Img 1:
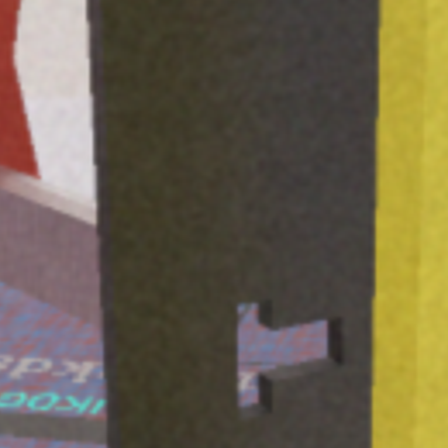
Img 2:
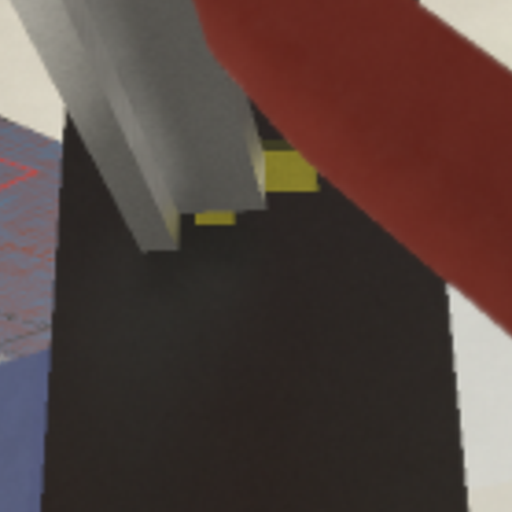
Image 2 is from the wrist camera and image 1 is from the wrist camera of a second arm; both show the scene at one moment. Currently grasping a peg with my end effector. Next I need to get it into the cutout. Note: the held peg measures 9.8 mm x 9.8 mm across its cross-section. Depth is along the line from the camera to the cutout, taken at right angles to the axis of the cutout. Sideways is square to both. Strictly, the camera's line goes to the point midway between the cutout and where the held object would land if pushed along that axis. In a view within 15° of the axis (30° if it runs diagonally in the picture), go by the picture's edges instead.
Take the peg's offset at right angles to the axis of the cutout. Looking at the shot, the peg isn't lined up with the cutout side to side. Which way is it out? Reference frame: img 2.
Left
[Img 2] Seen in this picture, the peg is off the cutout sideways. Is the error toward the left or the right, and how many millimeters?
Toward the left, 4.0 mm
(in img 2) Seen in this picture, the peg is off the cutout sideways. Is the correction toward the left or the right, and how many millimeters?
Toward the right, 4.0 mm
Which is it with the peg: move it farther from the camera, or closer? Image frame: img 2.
Move it farther from the camera, 4.4 mm.
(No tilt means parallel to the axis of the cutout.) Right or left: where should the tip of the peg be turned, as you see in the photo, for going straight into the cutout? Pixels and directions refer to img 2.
left
